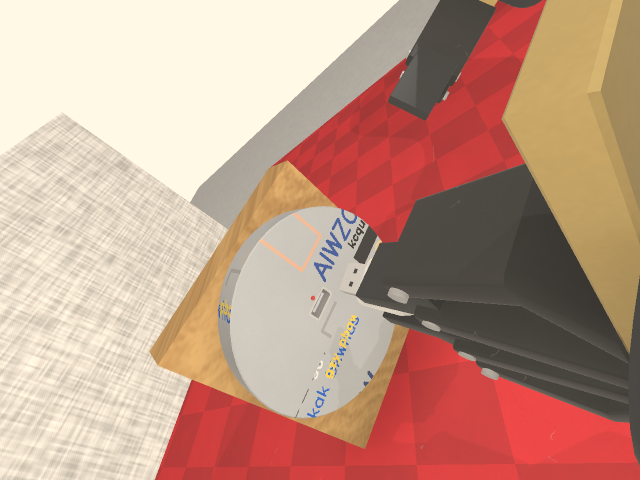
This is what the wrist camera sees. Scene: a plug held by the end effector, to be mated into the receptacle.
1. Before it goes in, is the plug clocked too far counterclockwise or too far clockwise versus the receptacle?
counterclockwise
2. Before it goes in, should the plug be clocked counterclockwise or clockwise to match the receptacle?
clockwise
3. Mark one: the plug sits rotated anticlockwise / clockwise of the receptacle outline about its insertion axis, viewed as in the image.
anticlockwise
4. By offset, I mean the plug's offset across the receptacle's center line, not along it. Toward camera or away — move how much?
4.0 mm away from the camera.
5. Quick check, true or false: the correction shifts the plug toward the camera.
False
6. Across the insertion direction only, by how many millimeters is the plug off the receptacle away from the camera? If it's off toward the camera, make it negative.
-4.0 mm
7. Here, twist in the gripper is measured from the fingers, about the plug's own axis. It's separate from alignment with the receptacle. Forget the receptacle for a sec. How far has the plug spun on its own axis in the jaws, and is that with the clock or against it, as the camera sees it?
9 degrees against the clock
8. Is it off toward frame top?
Yes
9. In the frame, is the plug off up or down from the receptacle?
up
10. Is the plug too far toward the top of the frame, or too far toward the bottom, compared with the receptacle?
Too far toward the top
